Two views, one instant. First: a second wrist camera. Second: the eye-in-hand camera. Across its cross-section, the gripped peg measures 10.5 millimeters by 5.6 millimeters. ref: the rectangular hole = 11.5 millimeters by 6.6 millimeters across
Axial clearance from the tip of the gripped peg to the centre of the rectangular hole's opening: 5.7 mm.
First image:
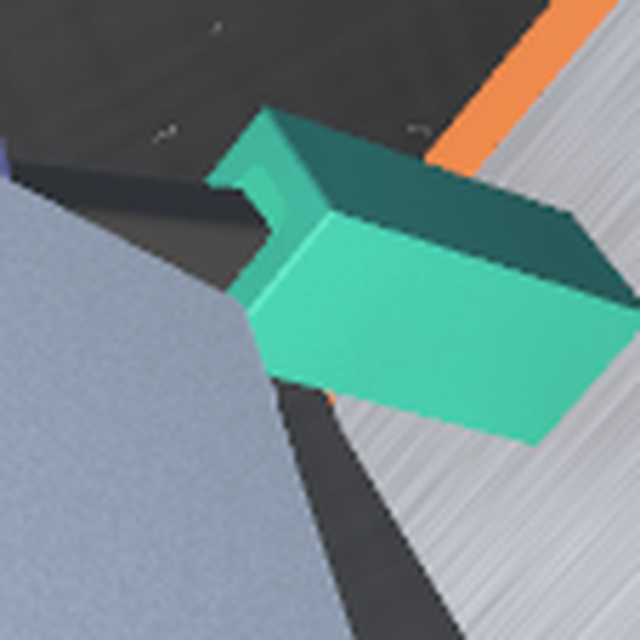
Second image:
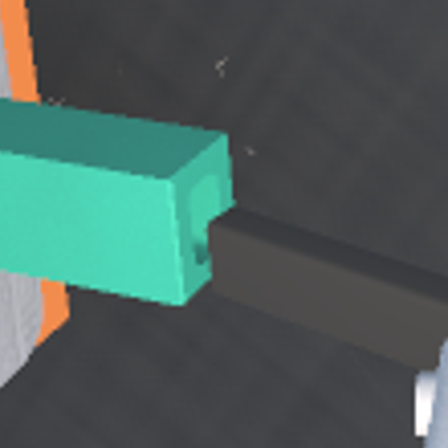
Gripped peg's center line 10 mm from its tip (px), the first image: [149, 243]
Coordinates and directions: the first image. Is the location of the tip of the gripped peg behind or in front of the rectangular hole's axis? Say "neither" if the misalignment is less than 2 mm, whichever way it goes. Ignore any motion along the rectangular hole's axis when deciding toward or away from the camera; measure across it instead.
In front
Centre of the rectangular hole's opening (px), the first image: [237, 230]
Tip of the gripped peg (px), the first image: [221, 250]
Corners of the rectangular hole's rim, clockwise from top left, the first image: [257, 157], [291, 211], [217, 303], [185, 248]
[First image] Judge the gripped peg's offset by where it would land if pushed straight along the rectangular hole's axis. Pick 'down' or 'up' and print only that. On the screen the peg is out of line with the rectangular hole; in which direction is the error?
down
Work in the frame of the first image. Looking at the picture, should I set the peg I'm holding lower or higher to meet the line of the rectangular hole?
higher
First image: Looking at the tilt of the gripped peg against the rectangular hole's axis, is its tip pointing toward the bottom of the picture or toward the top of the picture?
Up
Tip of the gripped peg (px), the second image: [225, 249]
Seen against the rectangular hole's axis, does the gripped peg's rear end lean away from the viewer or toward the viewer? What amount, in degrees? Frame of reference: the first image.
10° toward
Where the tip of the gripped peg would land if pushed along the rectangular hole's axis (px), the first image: [267, 263]
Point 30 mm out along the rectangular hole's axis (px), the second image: [416, 255]
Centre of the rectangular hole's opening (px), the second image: [206, 218]
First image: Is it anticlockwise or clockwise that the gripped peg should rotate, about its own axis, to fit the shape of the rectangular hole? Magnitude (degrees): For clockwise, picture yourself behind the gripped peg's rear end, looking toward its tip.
0°
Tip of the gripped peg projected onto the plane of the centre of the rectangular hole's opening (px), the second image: [186, 242]
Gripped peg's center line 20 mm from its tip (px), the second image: [349, 293]
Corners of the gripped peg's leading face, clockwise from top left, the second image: [205, 223], [237, 203], [244, 274], [213, 296]
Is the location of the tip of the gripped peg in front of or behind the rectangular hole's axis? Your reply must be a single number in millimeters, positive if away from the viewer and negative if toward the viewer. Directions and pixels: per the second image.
-3.4
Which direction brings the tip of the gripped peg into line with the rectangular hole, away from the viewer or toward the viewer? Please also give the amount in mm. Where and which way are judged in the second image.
3.4 mm away
